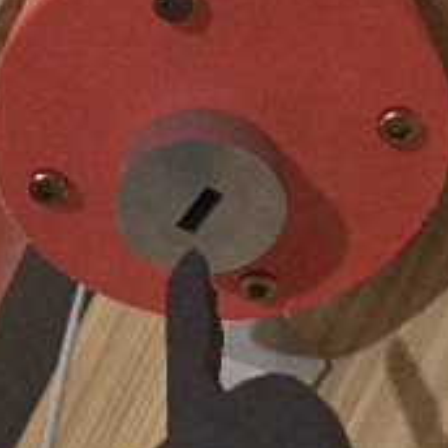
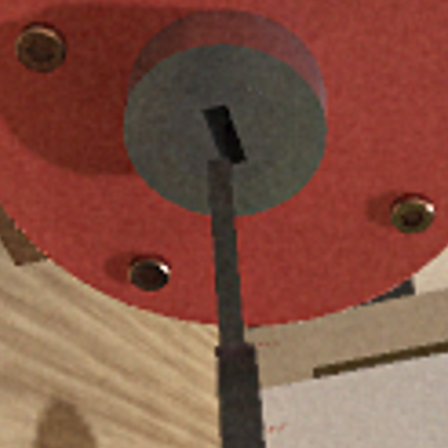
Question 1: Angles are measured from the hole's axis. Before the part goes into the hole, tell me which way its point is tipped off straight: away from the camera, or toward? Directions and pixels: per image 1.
Away

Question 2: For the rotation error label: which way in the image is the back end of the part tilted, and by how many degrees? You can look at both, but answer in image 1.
Right, 4°

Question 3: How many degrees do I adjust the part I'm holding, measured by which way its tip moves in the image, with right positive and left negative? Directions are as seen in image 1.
4°

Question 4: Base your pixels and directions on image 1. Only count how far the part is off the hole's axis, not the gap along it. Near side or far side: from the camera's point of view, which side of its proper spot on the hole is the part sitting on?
Far side

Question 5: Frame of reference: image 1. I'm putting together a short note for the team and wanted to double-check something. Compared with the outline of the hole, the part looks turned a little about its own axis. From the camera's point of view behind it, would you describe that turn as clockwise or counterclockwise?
Clockwise

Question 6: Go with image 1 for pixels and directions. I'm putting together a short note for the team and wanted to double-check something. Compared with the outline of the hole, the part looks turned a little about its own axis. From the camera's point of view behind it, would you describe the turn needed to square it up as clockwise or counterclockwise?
Counterclockwise

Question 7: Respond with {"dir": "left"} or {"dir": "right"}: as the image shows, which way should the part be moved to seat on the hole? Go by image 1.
{"dir": "right"}

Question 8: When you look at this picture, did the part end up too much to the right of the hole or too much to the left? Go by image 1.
left
